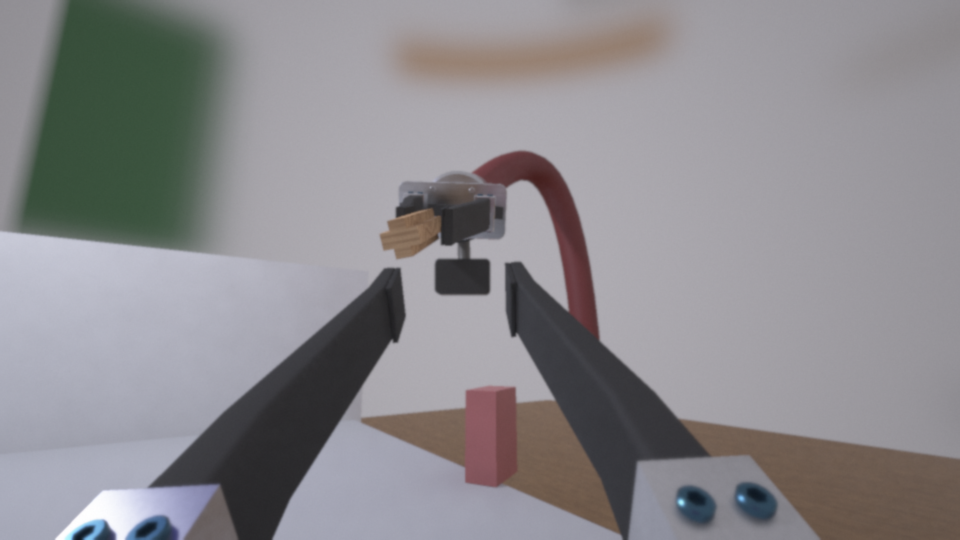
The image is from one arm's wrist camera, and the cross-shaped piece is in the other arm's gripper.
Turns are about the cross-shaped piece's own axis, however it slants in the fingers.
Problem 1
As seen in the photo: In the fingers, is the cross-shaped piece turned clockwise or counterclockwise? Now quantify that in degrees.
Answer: 13.4° counterclockwise
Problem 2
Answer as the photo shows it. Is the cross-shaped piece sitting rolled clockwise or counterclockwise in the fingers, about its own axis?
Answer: Counterclockwise
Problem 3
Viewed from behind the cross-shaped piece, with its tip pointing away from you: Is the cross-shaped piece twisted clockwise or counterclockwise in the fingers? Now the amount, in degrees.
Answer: 13.4° clockwise
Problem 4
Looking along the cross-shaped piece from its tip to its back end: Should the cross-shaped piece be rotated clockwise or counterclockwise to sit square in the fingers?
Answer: Clockwise
